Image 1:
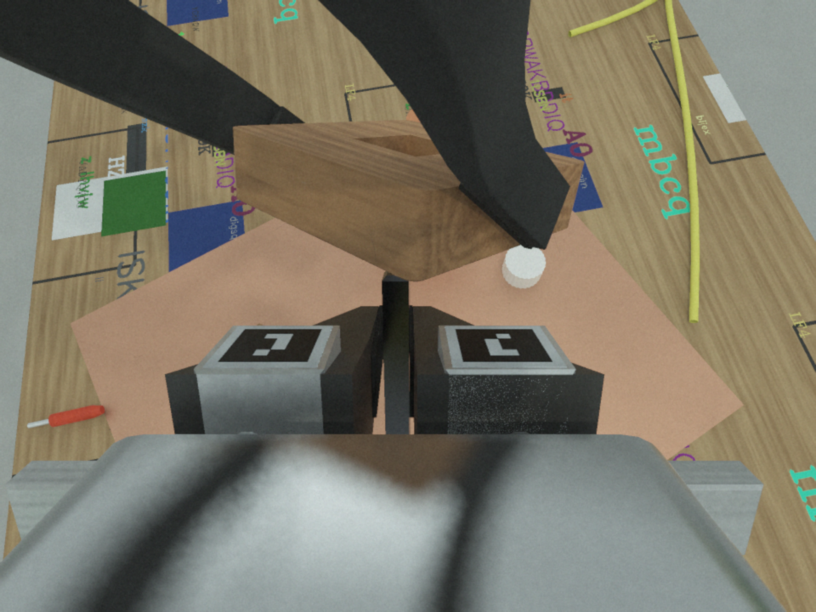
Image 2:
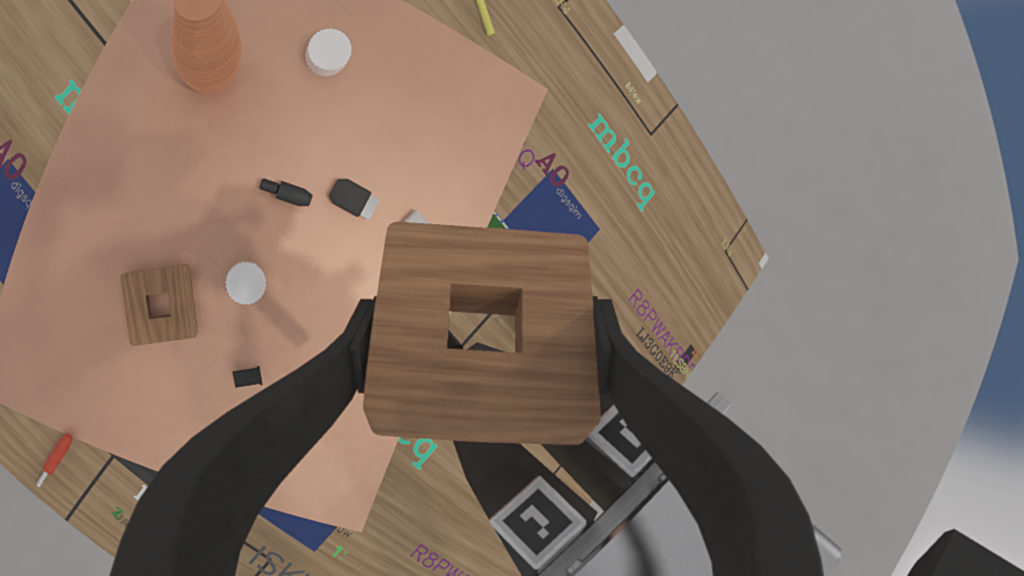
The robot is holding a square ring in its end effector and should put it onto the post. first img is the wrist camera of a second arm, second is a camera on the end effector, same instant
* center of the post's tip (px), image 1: (396, 272)
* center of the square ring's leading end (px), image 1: (406, 212)
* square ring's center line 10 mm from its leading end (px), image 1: (411, 165)
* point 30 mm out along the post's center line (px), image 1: (394, 146)
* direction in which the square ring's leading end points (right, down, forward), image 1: [-0.10, 0.88, 0.45]
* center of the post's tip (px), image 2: (446, 342)
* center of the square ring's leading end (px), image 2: (481, 343)
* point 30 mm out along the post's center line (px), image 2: (432, 290)
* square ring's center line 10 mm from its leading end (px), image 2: (484, 325)
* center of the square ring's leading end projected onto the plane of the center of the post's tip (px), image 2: (485, 370)
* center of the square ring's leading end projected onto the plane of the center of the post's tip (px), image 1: (406, 292)
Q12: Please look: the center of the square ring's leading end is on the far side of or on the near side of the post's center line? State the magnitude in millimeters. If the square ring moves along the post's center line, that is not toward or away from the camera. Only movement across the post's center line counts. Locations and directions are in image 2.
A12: near side, 10.8 mm
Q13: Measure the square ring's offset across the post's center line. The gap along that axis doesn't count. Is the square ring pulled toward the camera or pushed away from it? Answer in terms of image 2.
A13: pulled
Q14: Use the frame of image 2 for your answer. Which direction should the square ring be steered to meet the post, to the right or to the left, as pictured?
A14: It should be steered to the left.
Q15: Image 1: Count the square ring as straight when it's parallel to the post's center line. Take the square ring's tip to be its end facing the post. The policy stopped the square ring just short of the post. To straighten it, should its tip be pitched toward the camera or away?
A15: Its tip should be pitched toward the camera.
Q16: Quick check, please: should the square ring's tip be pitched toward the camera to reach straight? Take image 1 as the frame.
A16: Yes
